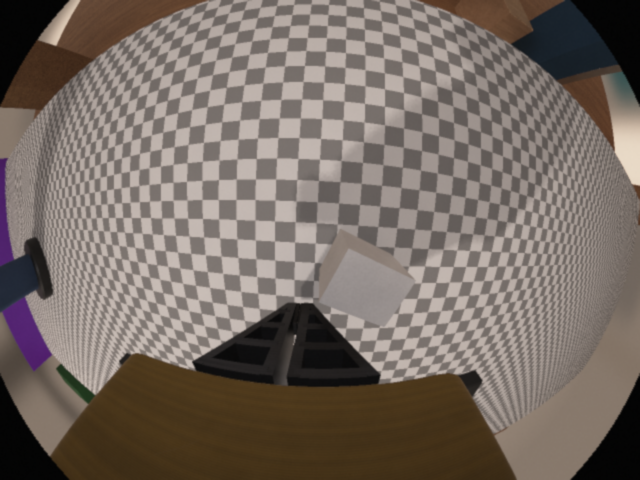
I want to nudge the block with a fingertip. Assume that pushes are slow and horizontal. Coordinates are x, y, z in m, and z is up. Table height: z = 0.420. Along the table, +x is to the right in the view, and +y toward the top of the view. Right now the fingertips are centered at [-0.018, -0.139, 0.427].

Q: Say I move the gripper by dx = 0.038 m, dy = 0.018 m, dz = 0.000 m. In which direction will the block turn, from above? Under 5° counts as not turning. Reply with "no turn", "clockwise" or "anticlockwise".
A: anticlockwise

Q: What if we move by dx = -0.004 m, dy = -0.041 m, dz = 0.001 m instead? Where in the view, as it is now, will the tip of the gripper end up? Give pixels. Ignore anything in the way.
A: [297, 365]
